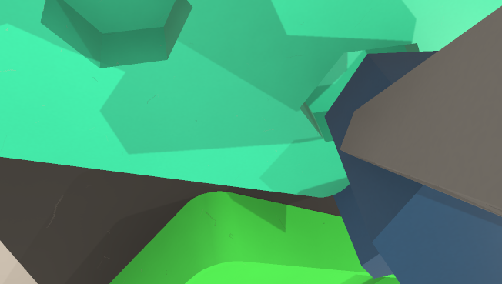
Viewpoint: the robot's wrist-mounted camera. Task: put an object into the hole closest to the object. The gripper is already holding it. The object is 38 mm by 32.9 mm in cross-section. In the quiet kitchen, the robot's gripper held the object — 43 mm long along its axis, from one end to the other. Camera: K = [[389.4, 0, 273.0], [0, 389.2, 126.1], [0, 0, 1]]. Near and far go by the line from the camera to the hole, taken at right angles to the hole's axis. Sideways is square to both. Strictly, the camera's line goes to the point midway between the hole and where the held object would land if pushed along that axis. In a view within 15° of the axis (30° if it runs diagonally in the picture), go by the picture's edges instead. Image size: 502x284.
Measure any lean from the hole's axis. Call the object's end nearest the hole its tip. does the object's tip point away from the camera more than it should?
yes
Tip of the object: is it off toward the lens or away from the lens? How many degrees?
Away from the lens, 20.7°
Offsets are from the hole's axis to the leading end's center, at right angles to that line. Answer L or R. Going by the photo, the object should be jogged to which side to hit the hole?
L
